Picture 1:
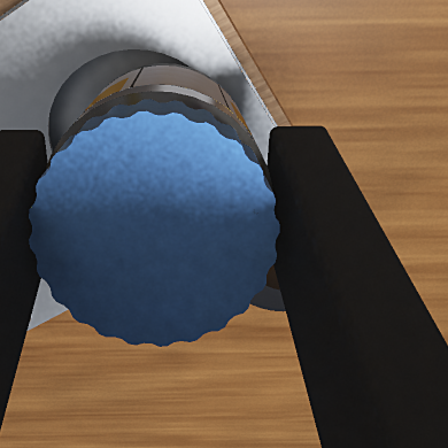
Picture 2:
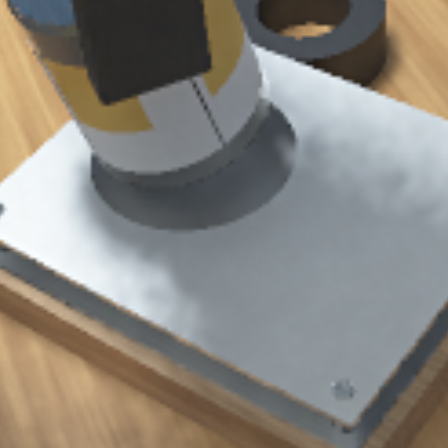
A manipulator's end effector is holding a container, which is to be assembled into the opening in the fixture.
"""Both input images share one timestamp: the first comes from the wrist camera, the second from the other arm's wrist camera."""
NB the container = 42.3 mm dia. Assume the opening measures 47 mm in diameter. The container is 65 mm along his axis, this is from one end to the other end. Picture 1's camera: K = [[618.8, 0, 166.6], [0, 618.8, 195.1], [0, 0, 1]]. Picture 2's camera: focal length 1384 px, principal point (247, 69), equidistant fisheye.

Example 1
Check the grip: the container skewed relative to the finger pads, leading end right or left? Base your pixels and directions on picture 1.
right
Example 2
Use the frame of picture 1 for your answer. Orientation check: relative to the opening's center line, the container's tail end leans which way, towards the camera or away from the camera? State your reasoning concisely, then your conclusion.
If it were straight, the container would be seen about 26° from end-on
It's seen about 13° from end-on
Its tail end leans 26 - 13 = 13° towards the camera, so its leading end points away from the camera
Final answer: towards
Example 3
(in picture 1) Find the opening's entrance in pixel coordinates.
(136, 136)
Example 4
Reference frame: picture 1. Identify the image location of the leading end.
(164, 144)
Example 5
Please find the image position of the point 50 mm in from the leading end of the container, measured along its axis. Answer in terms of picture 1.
(157, 205)
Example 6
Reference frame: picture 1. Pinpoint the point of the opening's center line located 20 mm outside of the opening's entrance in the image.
(134, 171)
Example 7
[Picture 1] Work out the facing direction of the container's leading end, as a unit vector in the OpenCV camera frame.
[0.02, -0.30, 0.95]
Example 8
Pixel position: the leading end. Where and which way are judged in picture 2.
(182, 119)
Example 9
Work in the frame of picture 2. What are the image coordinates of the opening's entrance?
(193, 154)
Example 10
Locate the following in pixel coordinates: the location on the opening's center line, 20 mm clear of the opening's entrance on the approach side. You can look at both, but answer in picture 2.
(182, 87)
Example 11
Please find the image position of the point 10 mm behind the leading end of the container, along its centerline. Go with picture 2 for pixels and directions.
(167, 91)
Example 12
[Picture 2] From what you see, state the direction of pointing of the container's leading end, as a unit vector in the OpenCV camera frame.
[0.29, 0.65, 0.70]
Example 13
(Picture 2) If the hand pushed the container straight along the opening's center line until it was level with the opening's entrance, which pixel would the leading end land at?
(184, 133)
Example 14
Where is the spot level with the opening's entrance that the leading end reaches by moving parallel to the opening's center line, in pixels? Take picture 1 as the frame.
(164, 137)
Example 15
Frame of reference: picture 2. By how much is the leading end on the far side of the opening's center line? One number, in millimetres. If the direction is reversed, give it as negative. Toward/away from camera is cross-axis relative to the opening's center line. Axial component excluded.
7.3
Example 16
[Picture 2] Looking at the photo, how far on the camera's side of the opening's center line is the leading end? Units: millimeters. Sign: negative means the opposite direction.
-7.3
